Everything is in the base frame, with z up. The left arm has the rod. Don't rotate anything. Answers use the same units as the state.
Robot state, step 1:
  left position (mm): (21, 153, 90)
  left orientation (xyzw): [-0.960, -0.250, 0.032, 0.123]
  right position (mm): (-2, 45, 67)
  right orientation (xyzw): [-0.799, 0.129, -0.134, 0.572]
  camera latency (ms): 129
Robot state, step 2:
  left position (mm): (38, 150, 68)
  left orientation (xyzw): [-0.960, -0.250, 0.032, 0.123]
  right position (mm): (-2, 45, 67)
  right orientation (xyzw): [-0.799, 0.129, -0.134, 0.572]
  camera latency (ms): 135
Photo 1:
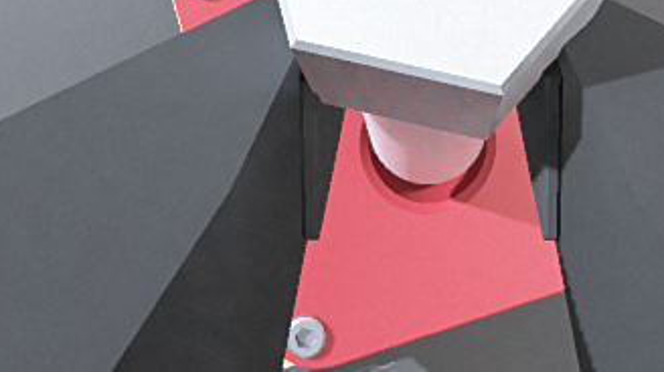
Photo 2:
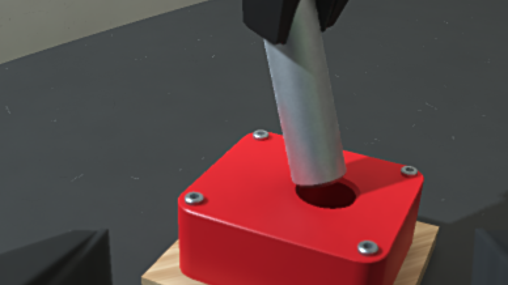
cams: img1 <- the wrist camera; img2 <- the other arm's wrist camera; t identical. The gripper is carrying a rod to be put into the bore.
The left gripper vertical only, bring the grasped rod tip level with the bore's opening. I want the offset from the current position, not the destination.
(0, 0, -2)

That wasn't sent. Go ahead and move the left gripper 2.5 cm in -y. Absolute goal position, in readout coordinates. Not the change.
(38, 125, 68)
